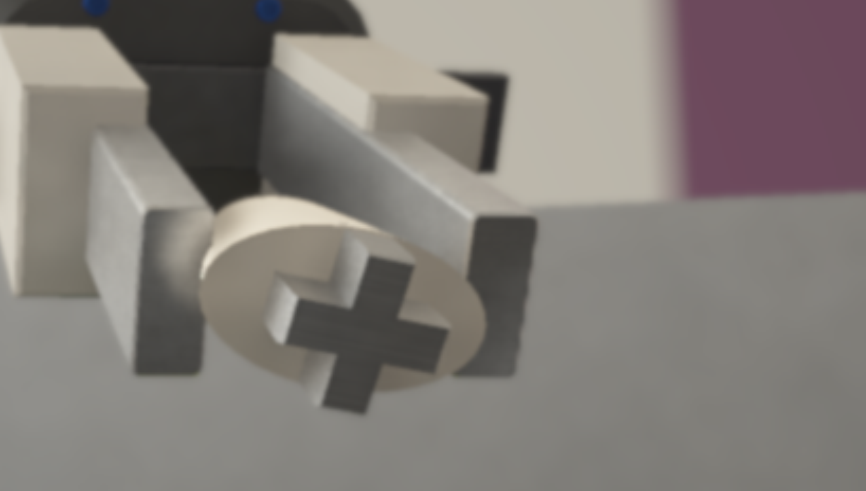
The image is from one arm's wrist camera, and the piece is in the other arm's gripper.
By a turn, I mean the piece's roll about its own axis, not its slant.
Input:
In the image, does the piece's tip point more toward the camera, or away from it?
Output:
Toward
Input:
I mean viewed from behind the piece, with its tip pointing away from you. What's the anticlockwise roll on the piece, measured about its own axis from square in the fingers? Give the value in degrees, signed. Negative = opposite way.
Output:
11
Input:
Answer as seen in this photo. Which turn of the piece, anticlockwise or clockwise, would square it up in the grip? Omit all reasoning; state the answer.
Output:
Anticlockwise
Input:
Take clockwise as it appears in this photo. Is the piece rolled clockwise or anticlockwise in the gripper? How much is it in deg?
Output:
Clockwise, 11°
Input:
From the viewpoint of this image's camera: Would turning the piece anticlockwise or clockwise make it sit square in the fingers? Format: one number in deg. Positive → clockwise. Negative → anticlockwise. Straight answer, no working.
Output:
-11
